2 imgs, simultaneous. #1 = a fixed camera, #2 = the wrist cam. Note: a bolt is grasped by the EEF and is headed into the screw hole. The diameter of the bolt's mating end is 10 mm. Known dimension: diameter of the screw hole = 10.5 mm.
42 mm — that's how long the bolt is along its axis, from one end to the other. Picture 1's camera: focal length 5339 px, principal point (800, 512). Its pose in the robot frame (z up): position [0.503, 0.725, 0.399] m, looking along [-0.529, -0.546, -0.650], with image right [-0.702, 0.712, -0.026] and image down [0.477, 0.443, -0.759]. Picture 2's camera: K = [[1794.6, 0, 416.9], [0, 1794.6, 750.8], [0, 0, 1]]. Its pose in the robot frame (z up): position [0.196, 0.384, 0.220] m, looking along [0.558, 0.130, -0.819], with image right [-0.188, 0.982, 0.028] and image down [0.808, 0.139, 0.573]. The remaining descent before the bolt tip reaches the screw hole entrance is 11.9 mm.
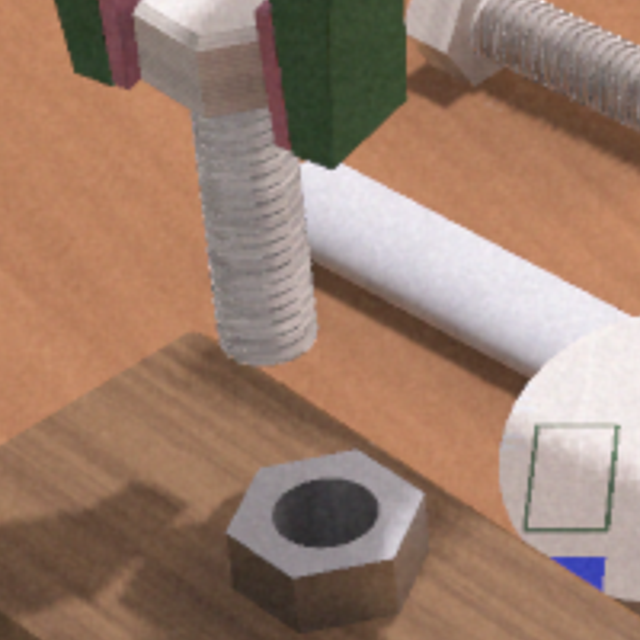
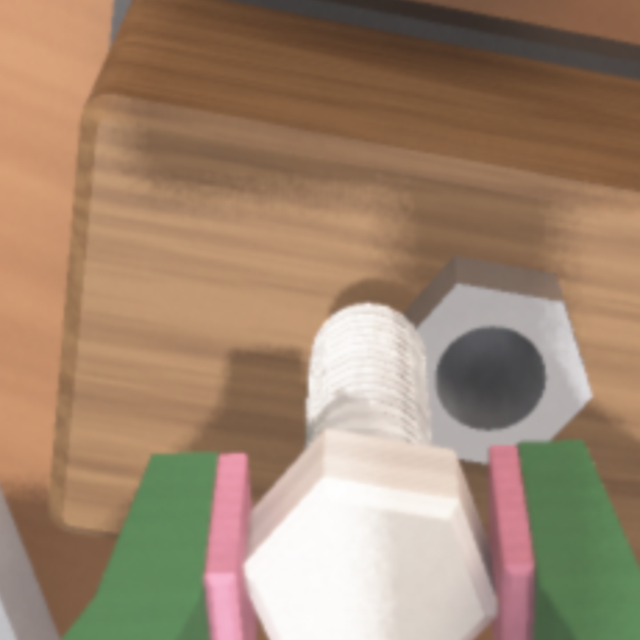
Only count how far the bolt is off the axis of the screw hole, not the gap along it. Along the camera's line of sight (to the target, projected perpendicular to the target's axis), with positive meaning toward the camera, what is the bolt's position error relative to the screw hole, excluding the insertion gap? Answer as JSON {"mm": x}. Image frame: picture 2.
{"mm": 8}

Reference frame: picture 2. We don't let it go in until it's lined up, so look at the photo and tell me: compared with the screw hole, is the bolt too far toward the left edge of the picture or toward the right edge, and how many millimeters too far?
Toward the left edge, 11 mm

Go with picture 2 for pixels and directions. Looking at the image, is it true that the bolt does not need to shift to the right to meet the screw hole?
No
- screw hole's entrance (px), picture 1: (325, 512)
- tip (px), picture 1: (268, 337)
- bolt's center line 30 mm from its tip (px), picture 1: (239, 89)
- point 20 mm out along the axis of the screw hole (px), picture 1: (307, 353)
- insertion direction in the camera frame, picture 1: [0.03, 0.76, 0.65]
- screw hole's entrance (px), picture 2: (490, 379)
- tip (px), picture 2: (367, 356)
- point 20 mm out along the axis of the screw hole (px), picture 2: (505, 474)
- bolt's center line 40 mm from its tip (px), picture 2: (370, 587)
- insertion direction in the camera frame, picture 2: [-0.03, -0.57, 0.82]
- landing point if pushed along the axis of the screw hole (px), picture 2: (367, 305)
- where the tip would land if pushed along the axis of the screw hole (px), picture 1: (279, 431)
